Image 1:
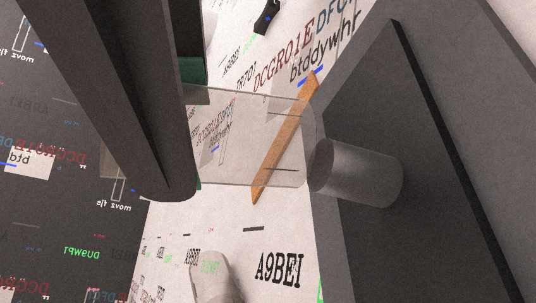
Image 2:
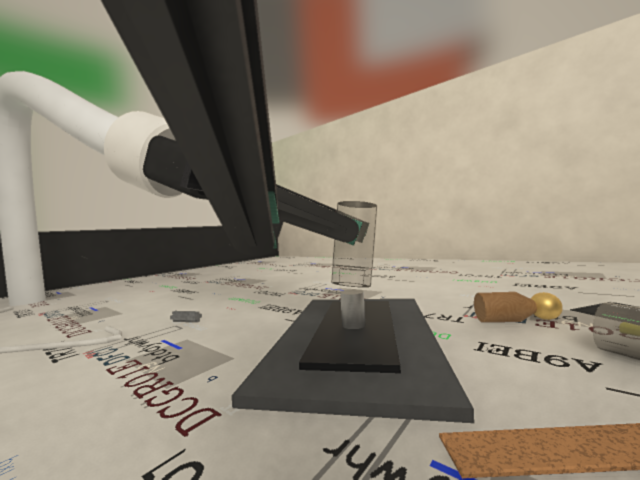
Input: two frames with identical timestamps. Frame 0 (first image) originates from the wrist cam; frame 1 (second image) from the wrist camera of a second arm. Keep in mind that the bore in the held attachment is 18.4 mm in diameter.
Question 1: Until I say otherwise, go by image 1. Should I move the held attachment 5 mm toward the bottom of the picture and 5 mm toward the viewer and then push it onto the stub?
No. Swing the held attachment's tail end 9 degrees toward the top of the picture, pivoting on its leading end. Then make that move, and push it straight on.
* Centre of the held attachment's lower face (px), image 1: [298, 143]
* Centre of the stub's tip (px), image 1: [319, 164]
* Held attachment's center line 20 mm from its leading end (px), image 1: [239, 138]
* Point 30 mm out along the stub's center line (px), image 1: [232, 141]
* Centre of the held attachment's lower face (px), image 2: [350, 284]
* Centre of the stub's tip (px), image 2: [351, 291]
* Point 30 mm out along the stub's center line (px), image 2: [349, 252]
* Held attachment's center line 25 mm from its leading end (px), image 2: [353, 251]
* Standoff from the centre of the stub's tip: 7 mm
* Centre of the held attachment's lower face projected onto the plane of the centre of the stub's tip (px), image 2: [351, 293]
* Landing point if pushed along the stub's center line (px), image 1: [316, 148]

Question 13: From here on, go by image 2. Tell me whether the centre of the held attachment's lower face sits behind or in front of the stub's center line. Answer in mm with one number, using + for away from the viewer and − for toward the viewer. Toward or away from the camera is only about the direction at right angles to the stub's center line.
-7

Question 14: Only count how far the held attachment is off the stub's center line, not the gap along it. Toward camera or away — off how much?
7 mm toward the camera.
